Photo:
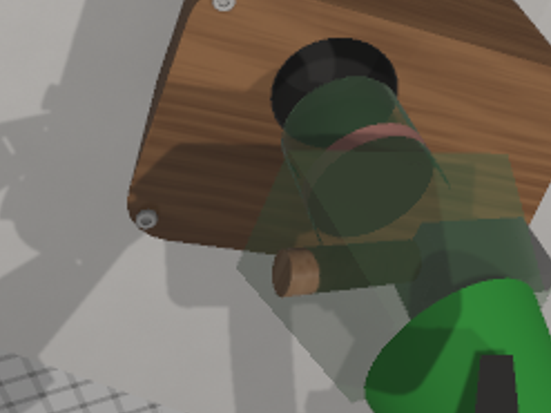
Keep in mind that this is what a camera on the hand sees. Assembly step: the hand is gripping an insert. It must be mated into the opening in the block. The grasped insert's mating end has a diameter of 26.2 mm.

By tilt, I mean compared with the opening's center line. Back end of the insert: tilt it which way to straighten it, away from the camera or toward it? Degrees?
Toward the camera, 13°
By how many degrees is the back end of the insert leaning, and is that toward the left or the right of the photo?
11°, toward the right.
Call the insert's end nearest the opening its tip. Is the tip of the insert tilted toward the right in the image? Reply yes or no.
no
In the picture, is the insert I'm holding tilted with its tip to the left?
Yes
